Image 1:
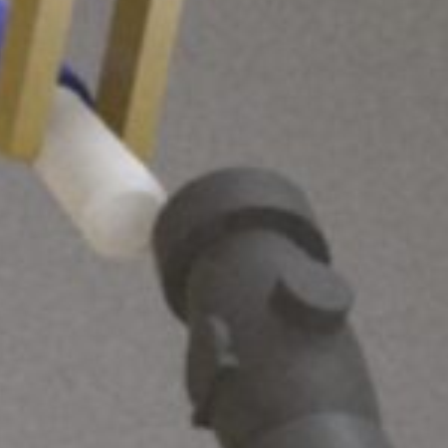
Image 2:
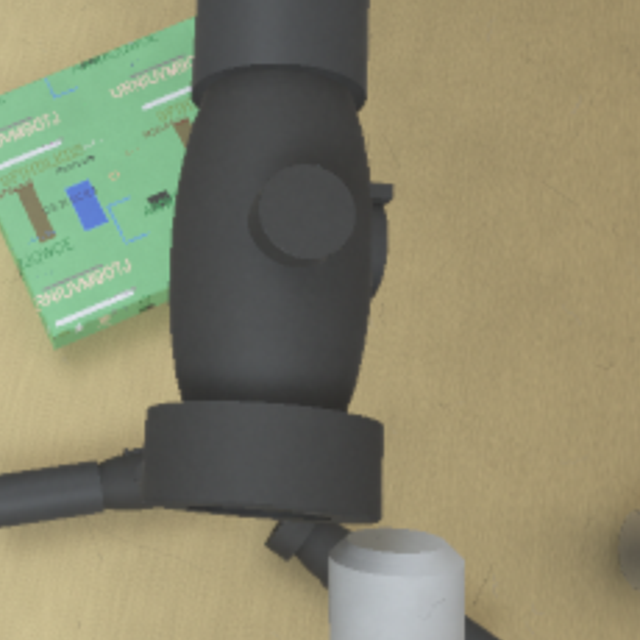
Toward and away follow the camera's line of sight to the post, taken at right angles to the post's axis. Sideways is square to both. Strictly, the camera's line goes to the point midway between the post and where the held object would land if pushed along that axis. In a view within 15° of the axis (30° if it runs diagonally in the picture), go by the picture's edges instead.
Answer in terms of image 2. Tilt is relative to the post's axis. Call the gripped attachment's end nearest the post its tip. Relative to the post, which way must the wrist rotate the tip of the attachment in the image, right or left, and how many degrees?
Right, 2.2 degrees

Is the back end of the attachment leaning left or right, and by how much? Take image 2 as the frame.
Right, 2.2°

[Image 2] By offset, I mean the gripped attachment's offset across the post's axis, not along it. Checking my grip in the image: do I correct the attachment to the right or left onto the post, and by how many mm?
Right, 12.7 mm

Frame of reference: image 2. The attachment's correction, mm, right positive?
12.7 mm

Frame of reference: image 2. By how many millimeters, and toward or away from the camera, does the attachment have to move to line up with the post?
4.9 mm away from the camera.

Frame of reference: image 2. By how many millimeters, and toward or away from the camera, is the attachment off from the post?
4.9 mm toward the camera.

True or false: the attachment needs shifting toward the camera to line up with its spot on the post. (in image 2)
False

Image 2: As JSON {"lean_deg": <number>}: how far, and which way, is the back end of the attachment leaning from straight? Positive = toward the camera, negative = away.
{"lean_deg": -16.7}

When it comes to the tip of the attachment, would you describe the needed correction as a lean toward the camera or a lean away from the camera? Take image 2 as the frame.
Away

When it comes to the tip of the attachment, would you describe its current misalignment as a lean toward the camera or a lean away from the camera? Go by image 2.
Toward
